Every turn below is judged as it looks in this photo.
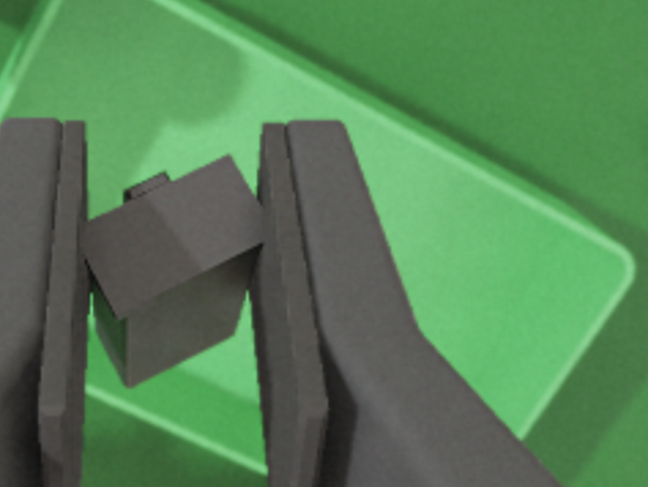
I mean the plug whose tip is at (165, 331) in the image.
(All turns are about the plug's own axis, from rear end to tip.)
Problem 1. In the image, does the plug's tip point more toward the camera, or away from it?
away
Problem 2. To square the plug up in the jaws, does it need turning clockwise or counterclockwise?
clockwise
